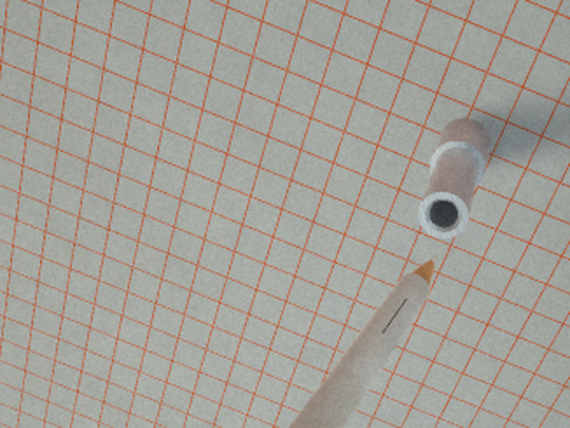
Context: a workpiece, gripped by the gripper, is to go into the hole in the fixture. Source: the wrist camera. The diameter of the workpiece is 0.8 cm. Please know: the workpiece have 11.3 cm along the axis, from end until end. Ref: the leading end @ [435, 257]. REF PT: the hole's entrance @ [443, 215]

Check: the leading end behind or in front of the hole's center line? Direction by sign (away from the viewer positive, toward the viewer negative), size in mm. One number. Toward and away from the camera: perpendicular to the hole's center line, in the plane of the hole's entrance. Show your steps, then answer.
Leading end at [435, 257], hole at [443, 215]
Gap along the axis ≈ 29.9 mm
Pushed straight in, it lands at [448, 212]
Its miss has a component of 4.9 px toward the viewer
Scale that way ≈ 3.13 px/mm
Offset = 4.9 / 3.13 = 1.6 mm
Final answer: -1.6
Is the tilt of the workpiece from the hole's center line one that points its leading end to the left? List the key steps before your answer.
Leading end at [435, 257]
50 mm back along its center line: [364, 359]
If it were straight, that would be at [404, 368]
The difference has a component of 40.9 px to the left
At about 4.97 px/mm, that's 40.9 / 4.97 = 8.2 mm
Its back end leans asin(8.2 / 50) = 9° that way, so its leading end points to the right
Final answer: No
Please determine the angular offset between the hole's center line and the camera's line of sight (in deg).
24°
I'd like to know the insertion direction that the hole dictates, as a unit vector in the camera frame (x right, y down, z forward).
[0.17, -0.44, 0.88]
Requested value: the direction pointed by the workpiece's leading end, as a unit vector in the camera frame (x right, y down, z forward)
[0.33, -0.41, 0.85]
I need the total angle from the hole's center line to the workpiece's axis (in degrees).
10°
